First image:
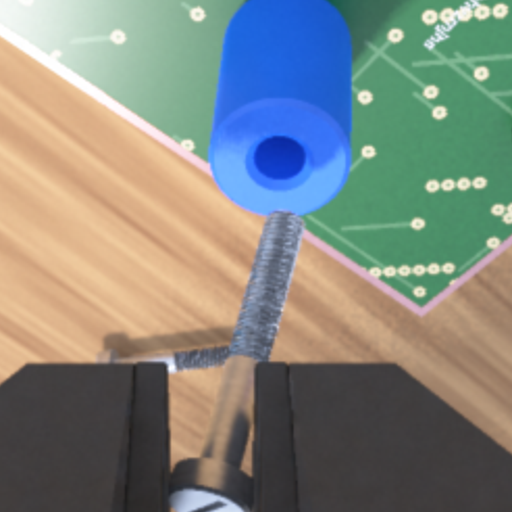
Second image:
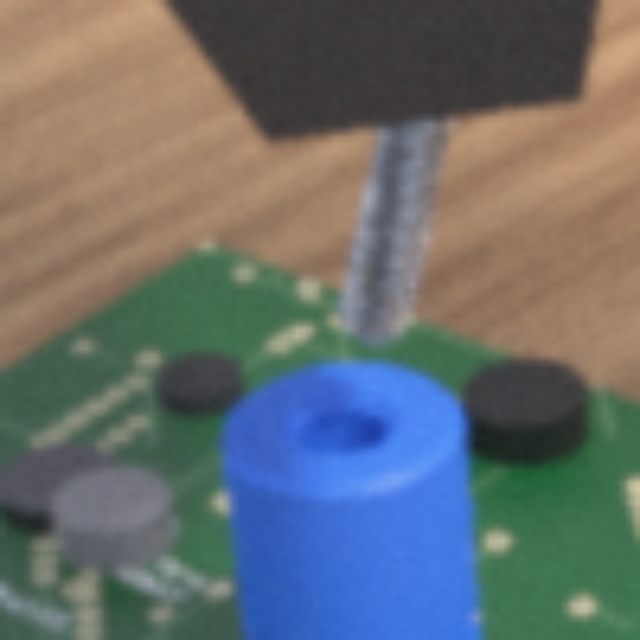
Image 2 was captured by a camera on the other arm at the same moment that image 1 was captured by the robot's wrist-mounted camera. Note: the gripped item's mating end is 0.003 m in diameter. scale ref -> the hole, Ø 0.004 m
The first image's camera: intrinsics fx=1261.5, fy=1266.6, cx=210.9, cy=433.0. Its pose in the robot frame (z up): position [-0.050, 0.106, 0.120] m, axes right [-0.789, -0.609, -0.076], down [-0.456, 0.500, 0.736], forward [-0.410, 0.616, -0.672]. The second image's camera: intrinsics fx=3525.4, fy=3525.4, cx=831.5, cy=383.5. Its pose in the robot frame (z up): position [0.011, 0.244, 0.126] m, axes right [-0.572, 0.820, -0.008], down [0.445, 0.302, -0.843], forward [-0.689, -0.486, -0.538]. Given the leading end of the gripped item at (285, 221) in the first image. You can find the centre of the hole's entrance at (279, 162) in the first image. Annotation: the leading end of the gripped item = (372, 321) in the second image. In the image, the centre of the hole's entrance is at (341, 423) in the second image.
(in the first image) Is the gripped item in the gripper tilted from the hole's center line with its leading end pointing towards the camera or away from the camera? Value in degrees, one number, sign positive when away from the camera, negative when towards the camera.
-15
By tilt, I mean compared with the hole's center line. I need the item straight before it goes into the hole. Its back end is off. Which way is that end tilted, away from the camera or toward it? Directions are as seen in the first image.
Away from the camera.
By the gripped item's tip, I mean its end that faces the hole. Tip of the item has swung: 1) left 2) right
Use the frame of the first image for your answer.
2
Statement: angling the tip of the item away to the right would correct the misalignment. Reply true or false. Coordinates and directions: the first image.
false
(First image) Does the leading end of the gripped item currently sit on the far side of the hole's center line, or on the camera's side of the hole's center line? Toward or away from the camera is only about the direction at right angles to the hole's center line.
Far side
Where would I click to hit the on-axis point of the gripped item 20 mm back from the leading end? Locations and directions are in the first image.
(220, 459)
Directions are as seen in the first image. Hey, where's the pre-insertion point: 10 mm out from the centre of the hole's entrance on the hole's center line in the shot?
(273, 248)
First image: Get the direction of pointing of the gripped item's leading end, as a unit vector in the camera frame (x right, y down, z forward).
[0.24, -0.86, 0.45]
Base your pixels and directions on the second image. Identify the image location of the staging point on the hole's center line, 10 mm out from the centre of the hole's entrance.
(322, 227)
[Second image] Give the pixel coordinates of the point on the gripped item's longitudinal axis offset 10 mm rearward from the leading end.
(410, 146)
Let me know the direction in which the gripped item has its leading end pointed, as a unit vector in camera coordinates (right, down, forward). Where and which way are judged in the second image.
[-0.25, 0.72, 0.65]
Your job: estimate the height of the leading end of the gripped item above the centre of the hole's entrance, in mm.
5 mm
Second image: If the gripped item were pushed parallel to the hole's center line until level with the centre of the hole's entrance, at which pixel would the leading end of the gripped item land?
(380, 413)
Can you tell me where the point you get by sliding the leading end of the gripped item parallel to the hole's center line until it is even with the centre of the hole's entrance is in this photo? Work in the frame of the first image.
(288, 181)
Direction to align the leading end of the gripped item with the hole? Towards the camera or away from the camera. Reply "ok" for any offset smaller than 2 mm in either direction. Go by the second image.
ok
